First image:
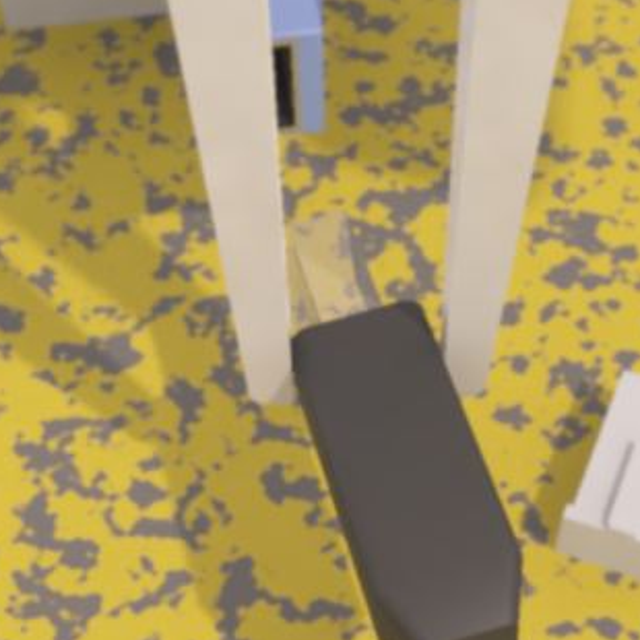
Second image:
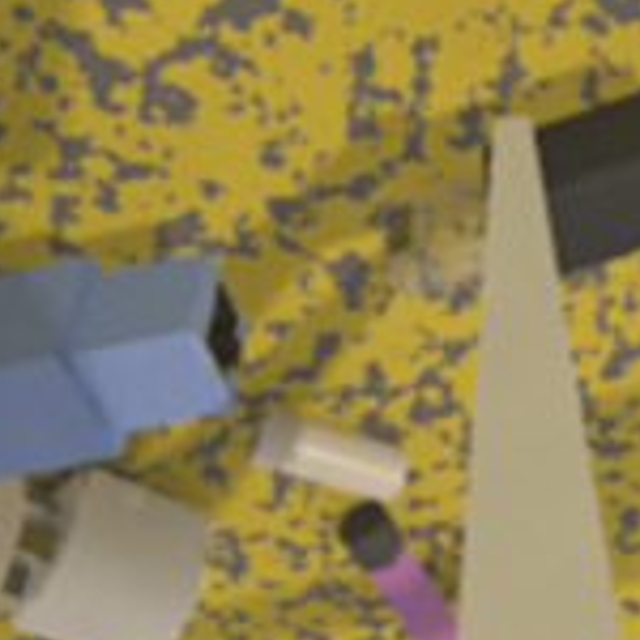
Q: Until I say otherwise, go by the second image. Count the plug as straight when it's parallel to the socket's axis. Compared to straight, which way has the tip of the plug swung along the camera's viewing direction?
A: Away from the camera

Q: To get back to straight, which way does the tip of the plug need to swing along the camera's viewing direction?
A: Toward the camera

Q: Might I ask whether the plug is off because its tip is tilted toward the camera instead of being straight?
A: No

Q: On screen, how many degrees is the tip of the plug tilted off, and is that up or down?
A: 5.9°, down

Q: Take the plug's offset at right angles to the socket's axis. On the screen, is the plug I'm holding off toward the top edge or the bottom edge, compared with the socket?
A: top

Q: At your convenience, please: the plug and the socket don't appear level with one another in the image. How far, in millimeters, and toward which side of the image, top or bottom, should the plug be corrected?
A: Toward the bottom, 4.8 mm
